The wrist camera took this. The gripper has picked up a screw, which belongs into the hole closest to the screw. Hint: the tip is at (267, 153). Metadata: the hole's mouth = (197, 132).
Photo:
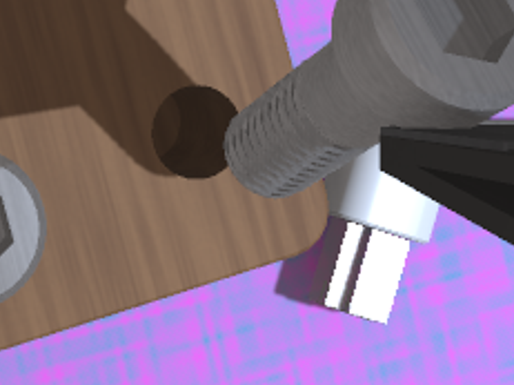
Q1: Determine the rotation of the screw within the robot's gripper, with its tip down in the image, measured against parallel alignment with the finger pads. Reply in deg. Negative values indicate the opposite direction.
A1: 23

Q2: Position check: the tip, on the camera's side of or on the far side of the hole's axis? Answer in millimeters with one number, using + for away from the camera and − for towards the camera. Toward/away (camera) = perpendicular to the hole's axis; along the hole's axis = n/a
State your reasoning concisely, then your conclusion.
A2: Tip at (267, 153), hole at (197, 132)
Gap along the axis ≈ 11.8 mm
Pushed straight in, it lands at (230, 146)
Its miss has a component of 35.5 px away from the camera
Scale that way ≈ 7.34 px/mm
Offset = 35.5 / 7.34 = 4.8 mm
Final answer: 4.8
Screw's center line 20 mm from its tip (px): (348, 96)
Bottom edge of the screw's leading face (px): (266, 198)
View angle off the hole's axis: 21°
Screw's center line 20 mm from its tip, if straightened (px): (342, 169)
